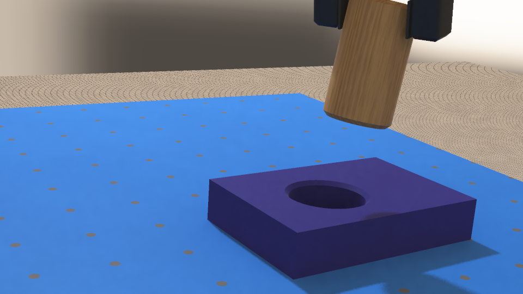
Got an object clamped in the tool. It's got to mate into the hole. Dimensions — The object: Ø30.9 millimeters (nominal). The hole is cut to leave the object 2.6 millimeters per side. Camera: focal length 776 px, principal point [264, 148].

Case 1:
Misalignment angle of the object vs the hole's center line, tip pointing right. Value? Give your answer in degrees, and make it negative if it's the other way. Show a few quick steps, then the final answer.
Tip at [355, 121]
50 mm back along its center line: [383, 9]
If it were straight, that would be at [367, 7]
The difference has a component of 16.7 px right
At about 2.35 px/mm, that's 16.7 / 2.35 = 7.1 mm
Its top leans asin(7.1 / 50) = 8° that way, so its tip points left
Answer: -8

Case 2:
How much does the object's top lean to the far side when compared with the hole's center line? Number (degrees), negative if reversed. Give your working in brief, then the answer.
If it were straight, the object would be seen about 77° from end-on
It's seen about 84° from end-on
Its top leans 84 - 77 = 7° to the far side, so its tip points to the near side
Answer: 7

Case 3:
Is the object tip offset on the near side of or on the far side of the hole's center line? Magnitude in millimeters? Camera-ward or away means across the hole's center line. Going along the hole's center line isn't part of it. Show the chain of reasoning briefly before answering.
Tip at [355, 121], hole at [327, 193]
Gap along the axis ≈ 37.2 mm
Pushed straight in, it lands at [348, 200]
Its miss has a component of 4.5 px to the near side
Scale that way ≈ 0.7 px/mm
Offset = 4.5 / 0.7 = 6.4 mm
Answer: 6.4 mm to the near side

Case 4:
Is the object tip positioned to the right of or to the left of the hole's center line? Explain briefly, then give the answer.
Tip at [355, 121], hole at [327, 193]
Gap along the axis ≈ 37.2 mm
Pushed straight in, it lands at [348, 200]
Its miss has a component of 21.1 px right
Scale that way ≈ 2.18 px/mm
Offset = 21.1 / 2.18 = 9.7 mm
Answer: Right

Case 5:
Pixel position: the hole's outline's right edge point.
[366, 197]

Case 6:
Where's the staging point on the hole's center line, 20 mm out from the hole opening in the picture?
[331, 152]

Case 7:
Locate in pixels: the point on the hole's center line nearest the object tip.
[334, 116]
